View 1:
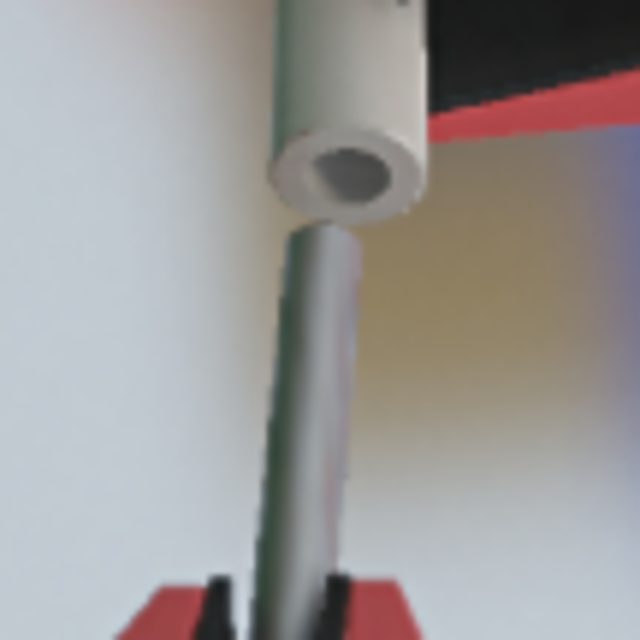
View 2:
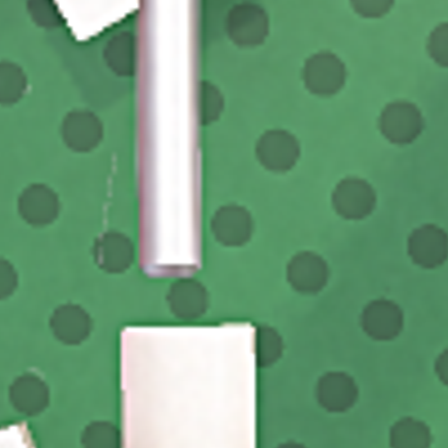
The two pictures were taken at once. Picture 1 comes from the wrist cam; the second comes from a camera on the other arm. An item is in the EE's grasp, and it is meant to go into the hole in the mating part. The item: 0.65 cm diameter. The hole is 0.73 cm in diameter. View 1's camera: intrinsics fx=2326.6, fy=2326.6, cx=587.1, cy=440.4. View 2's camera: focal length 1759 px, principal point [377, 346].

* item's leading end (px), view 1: [324, 239]
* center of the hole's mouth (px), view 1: [348, 177]
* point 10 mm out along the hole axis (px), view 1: [347, 270]
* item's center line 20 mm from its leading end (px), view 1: [307, 436]
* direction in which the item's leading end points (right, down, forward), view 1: [0.00, -0.83, 0.56]
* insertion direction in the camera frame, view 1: [-0.05, -0.83, 0.56]
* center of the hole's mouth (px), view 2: [187, 326]
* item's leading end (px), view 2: [170, 276]
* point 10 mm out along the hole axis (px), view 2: [186, 227]
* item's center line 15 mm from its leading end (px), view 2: [168, 130]
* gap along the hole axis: 5.1 mm
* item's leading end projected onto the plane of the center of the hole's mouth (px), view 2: [170, 326]
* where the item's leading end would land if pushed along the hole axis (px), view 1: [325, 192]
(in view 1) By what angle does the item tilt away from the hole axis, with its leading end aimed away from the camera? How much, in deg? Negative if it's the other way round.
0
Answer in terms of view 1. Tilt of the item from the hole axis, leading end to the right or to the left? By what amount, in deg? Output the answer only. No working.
3° right
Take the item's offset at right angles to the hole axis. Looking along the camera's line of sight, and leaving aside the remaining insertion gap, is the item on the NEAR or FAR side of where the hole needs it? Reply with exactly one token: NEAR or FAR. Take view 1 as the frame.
FAR
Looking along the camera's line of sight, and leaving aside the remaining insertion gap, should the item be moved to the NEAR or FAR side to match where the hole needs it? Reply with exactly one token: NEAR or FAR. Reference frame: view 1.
NEAR
